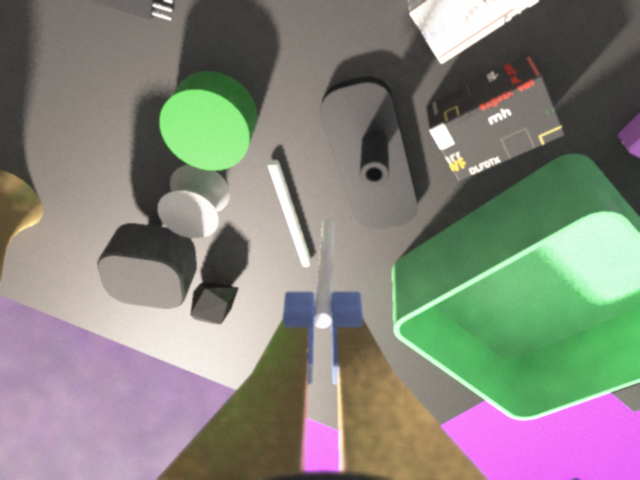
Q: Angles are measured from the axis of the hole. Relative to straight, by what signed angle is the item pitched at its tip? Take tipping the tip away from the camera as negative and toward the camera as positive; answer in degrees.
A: -14.3°
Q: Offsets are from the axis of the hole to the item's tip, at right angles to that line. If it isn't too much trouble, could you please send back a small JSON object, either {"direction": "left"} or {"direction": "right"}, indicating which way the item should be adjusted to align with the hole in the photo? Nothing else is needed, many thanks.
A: {"direction": "right"}
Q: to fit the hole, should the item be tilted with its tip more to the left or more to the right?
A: right
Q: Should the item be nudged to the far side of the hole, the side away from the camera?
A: No
